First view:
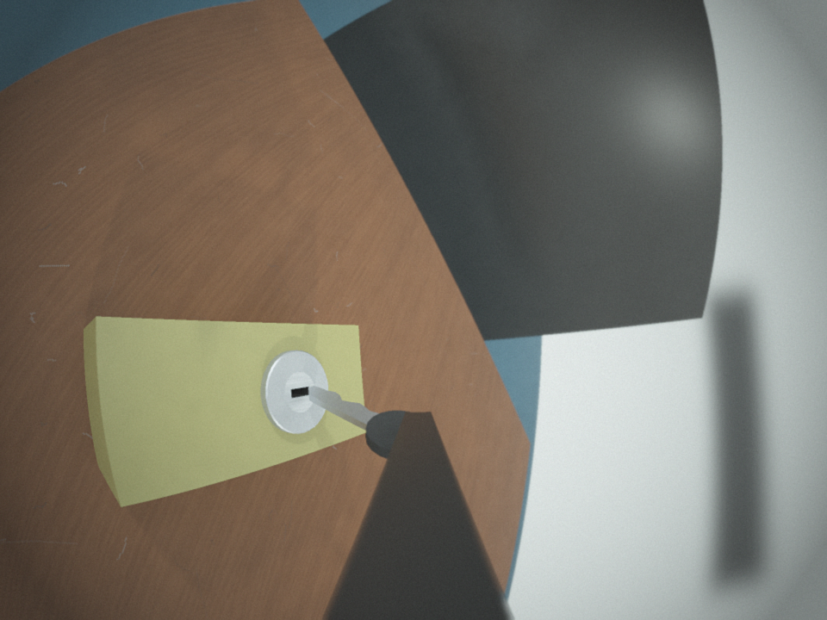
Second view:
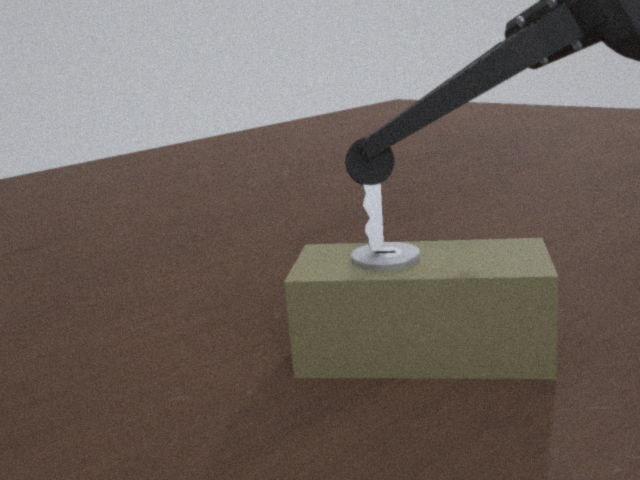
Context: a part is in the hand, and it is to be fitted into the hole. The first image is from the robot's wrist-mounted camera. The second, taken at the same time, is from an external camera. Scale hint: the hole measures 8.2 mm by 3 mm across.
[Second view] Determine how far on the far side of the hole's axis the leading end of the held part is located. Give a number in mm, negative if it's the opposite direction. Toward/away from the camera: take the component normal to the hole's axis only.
0.2
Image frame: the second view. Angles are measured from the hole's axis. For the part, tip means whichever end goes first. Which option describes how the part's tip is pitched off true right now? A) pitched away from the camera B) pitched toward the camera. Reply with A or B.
B
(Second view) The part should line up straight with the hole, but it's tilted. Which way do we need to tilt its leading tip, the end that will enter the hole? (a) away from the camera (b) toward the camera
a
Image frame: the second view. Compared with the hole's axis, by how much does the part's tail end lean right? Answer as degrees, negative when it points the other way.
1
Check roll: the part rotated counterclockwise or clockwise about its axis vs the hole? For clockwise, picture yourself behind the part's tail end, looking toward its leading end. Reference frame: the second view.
Counterclockwise
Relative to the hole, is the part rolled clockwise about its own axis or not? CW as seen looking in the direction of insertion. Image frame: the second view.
No
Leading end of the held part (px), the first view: [311, 389]
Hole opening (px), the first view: [300, 392]
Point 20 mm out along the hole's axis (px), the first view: [344, 394]
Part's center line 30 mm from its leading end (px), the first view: [381, 425]
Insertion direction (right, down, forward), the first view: [-0.87, 0.11, 0.48]
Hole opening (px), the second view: [385, 252]
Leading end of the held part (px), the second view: [374, 251]
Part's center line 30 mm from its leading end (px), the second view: [370, 177]
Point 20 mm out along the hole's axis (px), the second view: [382, 204]
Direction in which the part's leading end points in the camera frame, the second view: [0.05, 1.00, -0.04]
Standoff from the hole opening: 0.6 mm
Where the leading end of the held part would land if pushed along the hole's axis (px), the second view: [374, 252]
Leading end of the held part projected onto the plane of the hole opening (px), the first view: [309, 389]
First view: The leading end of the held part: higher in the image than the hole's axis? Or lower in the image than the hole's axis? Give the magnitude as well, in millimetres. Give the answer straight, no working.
Higher, 1.0 mm
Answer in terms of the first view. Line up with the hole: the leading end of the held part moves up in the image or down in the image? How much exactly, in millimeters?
Down, 1.0 mm
